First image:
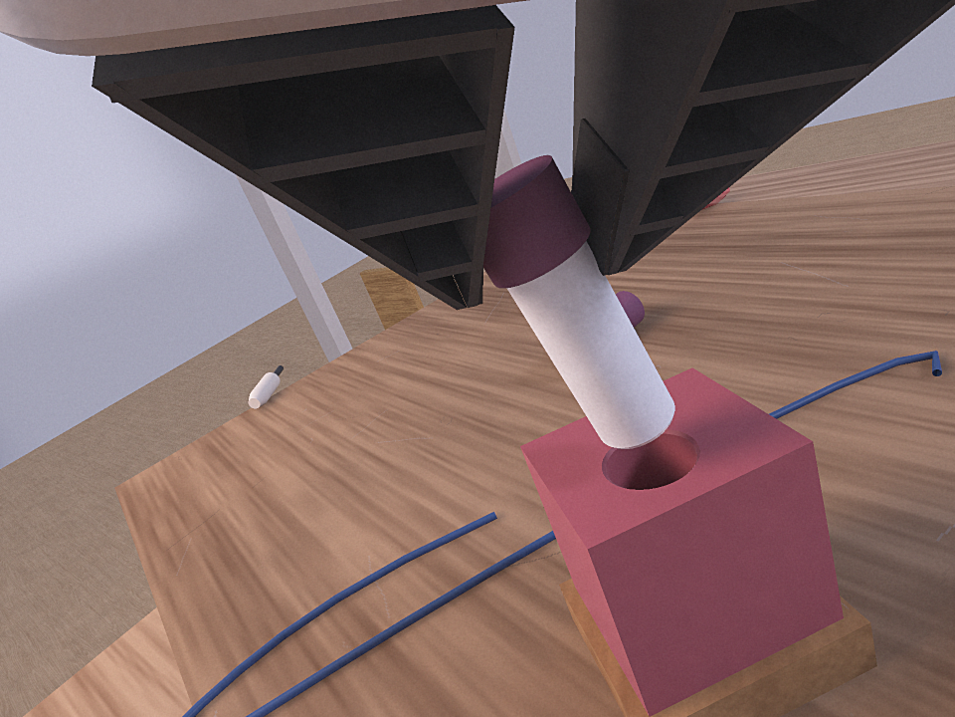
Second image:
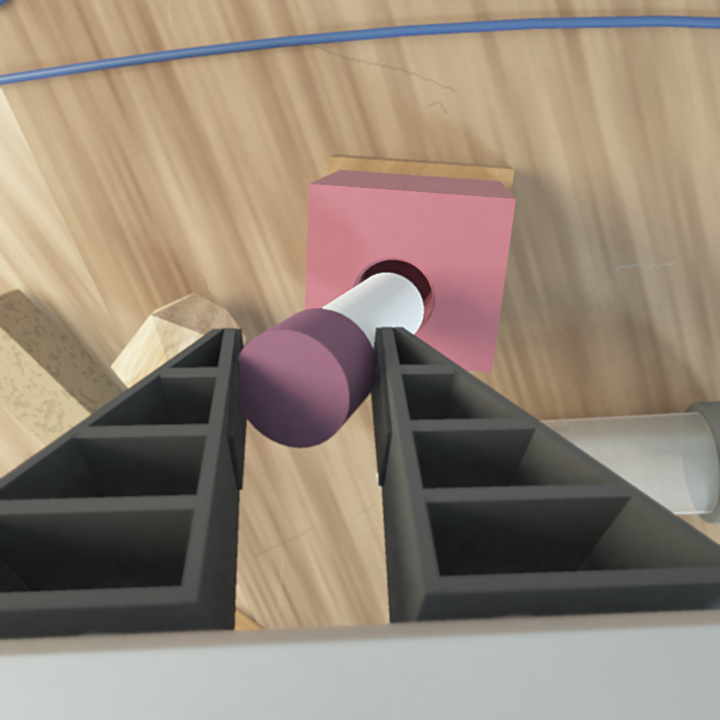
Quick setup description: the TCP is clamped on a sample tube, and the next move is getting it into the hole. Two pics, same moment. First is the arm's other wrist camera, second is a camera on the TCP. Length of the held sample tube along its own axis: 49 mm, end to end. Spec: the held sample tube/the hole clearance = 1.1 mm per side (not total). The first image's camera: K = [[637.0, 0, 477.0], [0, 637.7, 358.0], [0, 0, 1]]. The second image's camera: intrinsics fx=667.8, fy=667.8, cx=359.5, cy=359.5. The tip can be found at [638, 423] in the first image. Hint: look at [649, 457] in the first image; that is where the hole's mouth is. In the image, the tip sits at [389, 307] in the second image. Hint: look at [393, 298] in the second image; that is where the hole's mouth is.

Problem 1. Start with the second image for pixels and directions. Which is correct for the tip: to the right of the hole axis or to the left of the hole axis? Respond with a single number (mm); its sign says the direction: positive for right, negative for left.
-0.1

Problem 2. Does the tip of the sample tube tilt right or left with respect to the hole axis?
Right

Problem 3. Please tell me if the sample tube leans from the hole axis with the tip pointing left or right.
Right

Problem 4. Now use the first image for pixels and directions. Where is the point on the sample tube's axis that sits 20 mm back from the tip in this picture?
[588, 337]

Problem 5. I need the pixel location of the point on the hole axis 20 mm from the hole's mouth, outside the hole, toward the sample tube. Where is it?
[621, 365]

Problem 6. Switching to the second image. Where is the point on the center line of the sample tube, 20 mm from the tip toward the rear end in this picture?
[358, 333]

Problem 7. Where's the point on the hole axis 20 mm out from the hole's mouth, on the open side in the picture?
[384, 325]

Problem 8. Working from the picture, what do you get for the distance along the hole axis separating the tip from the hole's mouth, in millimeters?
7.7

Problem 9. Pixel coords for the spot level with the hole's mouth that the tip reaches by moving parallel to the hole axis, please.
[392, 297]

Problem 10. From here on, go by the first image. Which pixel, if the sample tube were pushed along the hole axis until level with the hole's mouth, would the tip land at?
[648, 457]

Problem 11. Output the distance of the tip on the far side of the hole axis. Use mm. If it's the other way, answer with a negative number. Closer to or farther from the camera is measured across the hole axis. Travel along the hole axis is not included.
0.2
